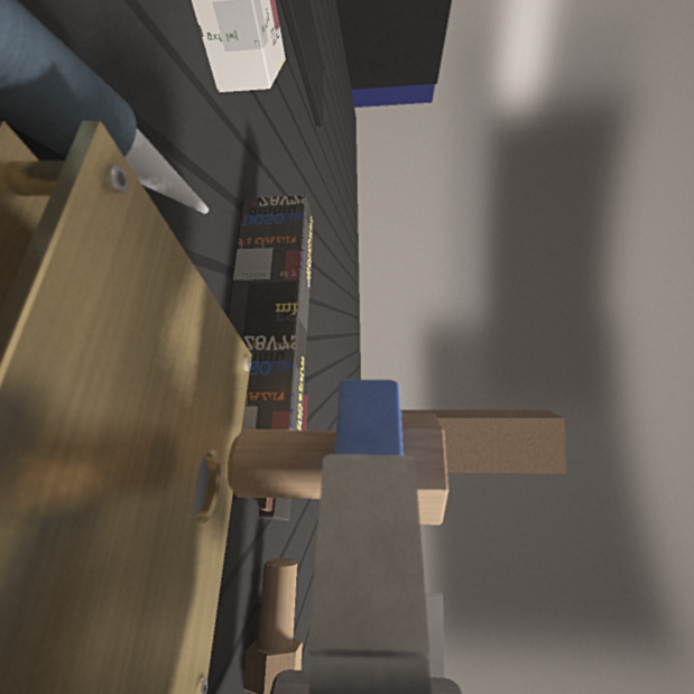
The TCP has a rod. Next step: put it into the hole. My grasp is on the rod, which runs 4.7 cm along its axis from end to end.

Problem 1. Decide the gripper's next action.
Move the rod 5.3 mm down in the image and 6.9 mm away from the camera. Then push it straight in.
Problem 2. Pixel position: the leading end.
(235, 462)
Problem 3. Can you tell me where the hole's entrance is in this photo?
(208, 485)
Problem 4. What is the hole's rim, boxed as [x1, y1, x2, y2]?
[195, 453, 219, 519]
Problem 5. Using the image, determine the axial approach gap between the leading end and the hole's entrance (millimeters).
8.1
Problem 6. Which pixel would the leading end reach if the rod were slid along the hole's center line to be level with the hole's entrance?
(201, 461)
